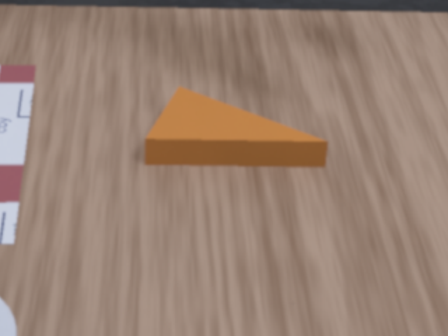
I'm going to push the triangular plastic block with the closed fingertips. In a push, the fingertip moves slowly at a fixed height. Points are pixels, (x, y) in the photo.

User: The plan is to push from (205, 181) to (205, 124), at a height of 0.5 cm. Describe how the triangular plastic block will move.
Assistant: It slides, and turns clockwise by about 30° (seen from above).
